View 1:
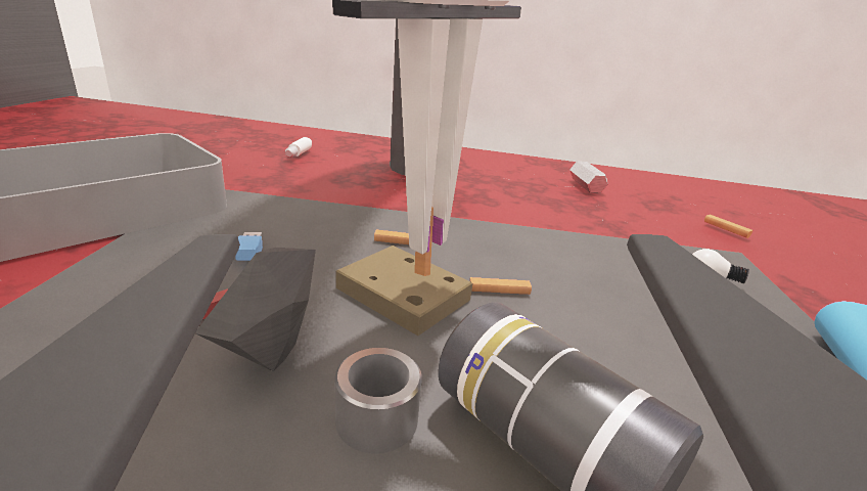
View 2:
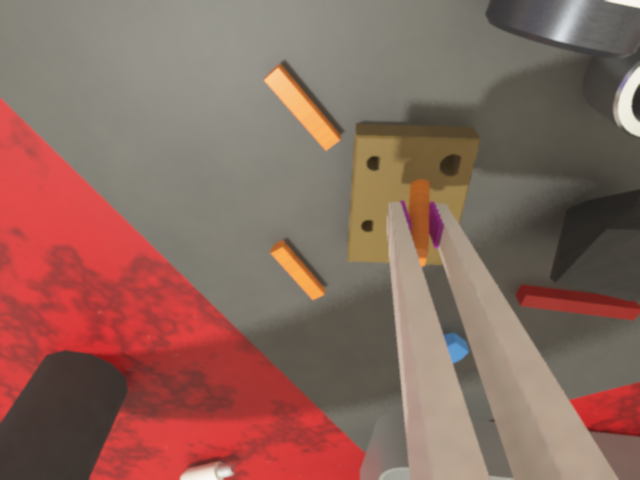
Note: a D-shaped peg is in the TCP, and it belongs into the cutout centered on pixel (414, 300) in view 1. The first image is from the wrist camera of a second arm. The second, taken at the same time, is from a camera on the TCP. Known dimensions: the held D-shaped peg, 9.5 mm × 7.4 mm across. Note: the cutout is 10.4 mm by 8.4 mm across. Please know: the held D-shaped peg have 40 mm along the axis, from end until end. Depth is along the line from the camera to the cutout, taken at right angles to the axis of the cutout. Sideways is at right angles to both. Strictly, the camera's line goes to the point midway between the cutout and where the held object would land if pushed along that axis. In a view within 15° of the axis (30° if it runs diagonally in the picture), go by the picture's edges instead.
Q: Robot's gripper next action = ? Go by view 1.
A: Tilt the D-shaped peg's rear end 2 deg to the right and 12 deg toward the viewer, pivoting on its leading end. Move the D-shaped peg 3.5 mm to the left and 14.5 mm toward the viewer. Then push it straight in.
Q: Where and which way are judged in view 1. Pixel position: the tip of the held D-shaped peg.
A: [422, 273]
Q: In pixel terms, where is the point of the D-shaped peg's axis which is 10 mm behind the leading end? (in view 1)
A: [423, 257]
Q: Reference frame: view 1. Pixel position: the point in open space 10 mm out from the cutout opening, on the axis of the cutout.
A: [415, 285]
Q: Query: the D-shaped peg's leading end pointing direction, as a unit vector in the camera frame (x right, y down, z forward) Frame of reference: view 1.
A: [-0.05, 0.97, 0.25]
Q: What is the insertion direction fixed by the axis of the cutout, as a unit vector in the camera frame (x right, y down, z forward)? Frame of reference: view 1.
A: [-0.09, 0.89, 0.45]
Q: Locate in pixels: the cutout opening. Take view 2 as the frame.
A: [452, 165]
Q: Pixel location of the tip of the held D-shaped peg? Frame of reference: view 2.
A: [421, 188]
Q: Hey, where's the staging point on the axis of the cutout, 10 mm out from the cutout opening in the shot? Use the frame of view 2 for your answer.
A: [457, 176]
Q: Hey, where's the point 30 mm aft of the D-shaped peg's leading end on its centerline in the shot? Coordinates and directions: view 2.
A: [419, 238]
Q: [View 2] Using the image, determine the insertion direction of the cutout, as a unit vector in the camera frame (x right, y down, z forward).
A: [0.05, -0.58, 0.81]
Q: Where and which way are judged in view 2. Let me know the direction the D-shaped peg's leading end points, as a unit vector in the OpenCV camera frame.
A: [0.20, -0.69, 0.69]
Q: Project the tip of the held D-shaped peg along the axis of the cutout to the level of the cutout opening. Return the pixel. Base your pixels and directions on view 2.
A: [418, 177]
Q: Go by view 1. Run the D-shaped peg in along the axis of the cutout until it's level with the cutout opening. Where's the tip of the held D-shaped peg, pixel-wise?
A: [421, 287]
